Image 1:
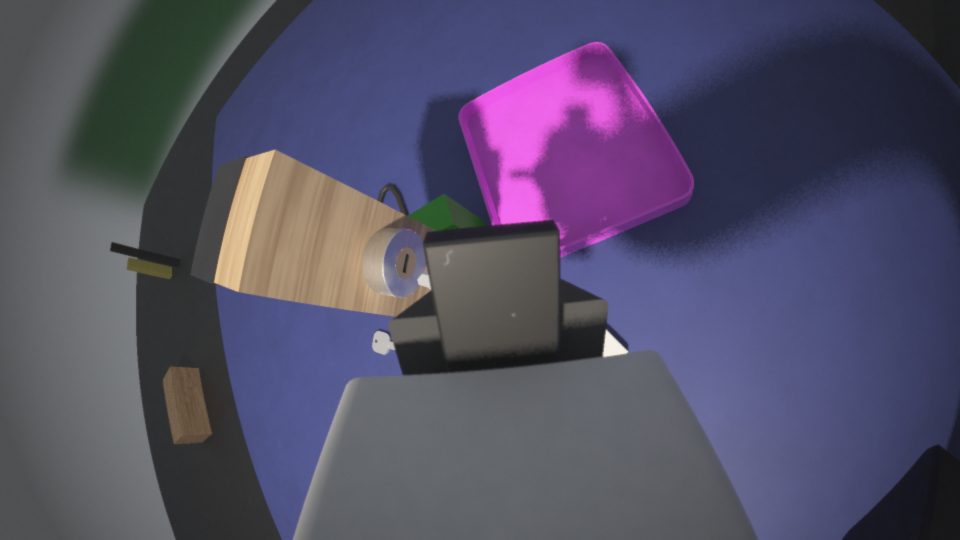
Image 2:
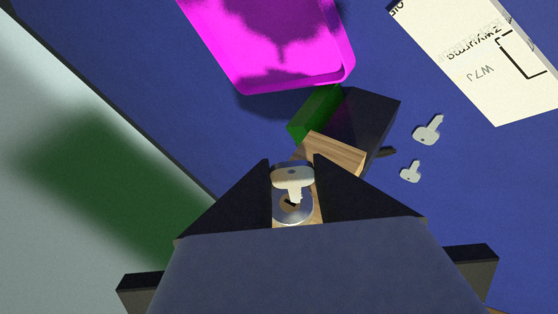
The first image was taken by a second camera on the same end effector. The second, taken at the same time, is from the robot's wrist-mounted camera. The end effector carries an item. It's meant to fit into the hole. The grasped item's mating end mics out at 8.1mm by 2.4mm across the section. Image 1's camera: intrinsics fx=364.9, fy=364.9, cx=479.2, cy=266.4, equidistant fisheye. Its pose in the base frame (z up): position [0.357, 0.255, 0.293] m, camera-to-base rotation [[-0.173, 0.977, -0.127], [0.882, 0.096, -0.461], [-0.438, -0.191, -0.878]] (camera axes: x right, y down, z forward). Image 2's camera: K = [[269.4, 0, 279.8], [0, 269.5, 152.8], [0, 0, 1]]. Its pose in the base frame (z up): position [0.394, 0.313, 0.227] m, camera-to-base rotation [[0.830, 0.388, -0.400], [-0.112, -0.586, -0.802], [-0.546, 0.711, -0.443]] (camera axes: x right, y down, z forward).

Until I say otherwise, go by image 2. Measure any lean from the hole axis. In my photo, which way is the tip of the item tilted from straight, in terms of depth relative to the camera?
Away from the camera
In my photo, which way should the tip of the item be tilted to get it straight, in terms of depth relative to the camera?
Toward the camera
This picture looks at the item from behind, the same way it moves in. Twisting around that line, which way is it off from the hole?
Counterclockwise.
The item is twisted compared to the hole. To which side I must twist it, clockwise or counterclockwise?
Clockwise
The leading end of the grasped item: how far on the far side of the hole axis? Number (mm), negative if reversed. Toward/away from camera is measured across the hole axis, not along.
-4.6
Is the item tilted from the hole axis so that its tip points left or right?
Right
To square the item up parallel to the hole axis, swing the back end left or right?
Right
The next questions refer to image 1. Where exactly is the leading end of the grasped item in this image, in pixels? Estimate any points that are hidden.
[419, 280]
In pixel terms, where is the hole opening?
[406, 263]
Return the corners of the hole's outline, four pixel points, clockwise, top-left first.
[406, 253], [409, 254], [406, 273], [402, 272]
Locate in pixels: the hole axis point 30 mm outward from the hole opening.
[464, 270]
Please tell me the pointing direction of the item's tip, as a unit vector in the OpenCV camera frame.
[-0.86, -0.09, 0.50]
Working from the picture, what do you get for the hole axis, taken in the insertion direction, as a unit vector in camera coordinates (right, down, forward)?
[-0.88, -0.10, 0.46]
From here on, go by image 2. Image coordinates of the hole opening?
[290, 202]
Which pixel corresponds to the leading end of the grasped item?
[297, 201]
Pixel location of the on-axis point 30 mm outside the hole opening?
[285, 178]
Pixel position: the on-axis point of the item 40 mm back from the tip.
[290, 167]
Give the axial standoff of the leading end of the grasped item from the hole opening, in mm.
9.5 mm
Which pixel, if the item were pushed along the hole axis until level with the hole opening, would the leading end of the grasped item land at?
[298, 207]
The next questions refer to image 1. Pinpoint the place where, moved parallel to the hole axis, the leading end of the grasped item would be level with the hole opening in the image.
[402, 278]
